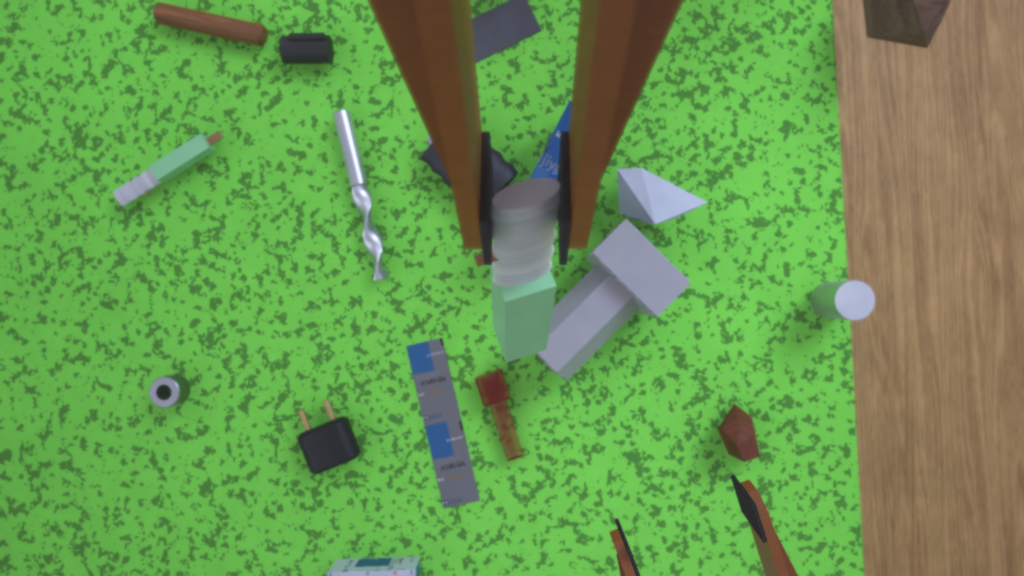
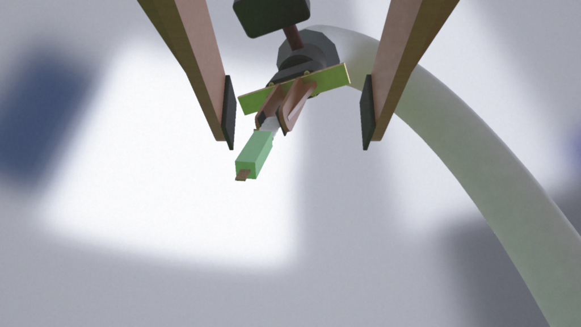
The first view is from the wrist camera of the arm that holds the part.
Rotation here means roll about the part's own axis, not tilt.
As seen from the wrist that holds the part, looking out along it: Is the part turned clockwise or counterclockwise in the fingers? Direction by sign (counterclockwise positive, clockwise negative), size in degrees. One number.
19
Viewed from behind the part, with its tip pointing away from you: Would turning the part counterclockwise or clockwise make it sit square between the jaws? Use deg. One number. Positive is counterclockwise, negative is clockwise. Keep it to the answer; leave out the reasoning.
-19
